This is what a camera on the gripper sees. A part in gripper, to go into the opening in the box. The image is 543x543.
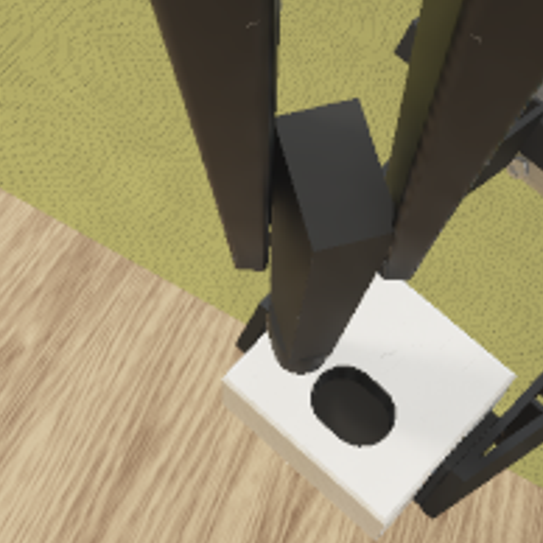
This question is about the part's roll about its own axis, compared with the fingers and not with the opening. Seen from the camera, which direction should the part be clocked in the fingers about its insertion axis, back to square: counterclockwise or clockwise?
clockwise
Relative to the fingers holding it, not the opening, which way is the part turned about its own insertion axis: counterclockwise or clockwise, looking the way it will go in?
Counterclockwise
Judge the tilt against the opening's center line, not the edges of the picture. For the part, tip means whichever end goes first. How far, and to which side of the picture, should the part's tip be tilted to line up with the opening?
2° to the right
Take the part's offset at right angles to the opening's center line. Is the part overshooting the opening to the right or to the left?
left
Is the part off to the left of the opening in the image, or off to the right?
It's off to the left.
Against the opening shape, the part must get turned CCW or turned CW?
CCW
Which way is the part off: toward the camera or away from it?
Away from the camera, 4.9 mm.
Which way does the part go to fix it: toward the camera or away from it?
Toward the camera, 4.9 mm.
